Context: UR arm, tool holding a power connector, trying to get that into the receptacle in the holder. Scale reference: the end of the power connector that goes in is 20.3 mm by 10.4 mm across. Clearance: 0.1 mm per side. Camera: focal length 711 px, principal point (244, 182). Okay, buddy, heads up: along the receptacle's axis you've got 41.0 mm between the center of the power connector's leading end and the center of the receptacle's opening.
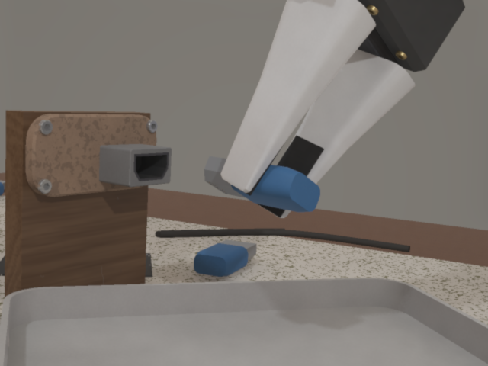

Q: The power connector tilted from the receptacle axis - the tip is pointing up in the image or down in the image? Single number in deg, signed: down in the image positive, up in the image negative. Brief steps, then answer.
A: Tip at (218, 176)
30 mm back along its center line: (271, 186)
If it were straight, that would be at (275, 184)
The difference has a component of 2.2 px down in the image
At about 2.45 px/mm, that's 2.2 / 2.45 = 0.9 mm
Its tail end leans asin(0.9 / 30) = 2° that way, so its tip points up in the image
Answer: -2
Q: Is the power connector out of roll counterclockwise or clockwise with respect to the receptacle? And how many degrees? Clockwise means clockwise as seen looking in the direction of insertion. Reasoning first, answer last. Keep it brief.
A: Across its tip, its midline runs from (214, 187) to (223, 165)
Matched to the receptacle, that would run from (218, 188) to (219, 164)
So it's rolled about 27° clockwise
Answer: 27° clockwise
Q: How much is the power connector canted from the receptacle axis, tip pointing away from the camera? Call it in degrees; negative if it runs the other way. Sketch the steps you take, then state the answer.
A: If it were straight, the power connector would be seen about 51° from end-on
It's seen about 46° from end-on
Its tail end leans 51 - 46 = 5° closer to the camera, so its tip points farther from the camera
Answer: +5
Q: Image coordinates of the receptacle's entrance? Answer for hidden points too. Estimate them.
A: (151, 166)
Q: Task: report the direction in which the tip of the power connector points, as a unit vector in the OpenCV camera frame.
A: [-0.74, -0.14, 0.66]
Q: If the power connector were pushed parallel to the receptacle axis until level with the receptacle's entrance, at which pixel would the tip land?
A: (151, 166)
